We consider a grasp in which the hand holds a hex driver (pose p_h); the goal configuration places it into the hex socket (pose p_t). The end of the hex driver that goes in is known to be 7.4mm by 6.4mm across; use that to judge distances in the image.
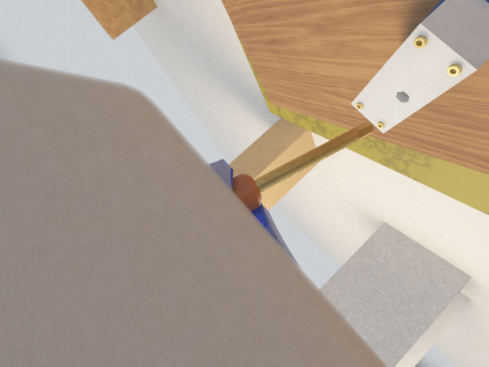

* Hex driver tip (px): (369, 127)
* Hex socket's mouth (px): (402, 97)
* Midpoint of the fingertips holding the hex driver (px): (239, 191)
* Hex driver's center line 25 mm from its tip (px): (330, 147)
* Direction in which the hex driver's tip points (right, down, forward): [0.88, -0.46, 0.12]
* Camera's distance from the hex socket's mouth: 17.1 cm
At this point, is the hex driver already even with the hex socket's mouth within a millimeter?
No
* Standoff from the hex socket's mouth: 26.0 mm
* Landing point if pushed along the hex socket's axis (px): (401, 97)
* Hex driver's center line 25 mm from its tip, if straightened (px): (337, 157)
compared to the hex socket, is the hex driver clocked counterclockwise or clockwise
clockwise
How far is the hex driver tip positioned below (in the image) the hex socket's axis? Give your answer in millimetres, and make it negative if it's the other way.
-0.5
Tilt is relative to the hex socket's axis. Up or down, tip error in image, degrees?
Down 14.6°
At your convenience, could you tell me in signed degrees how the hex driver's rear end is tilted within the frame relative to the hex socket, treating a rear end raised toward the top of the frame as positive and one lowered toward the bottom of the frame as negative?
+14.6°
